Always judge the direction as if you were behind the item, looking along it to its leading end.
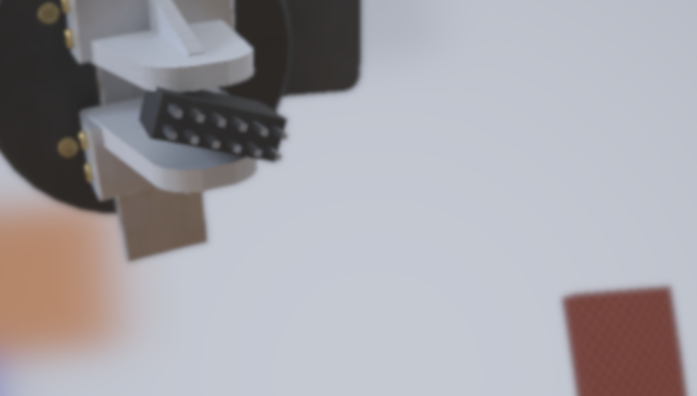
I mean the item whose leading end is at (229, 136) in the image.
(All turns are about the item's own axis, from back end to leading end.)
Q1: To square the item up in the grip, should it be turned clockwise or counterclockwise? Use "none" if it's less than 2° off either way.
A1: clockwise

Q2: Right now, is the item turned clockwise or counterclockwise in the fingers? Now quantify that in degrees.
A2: 20.6° counterclockwise
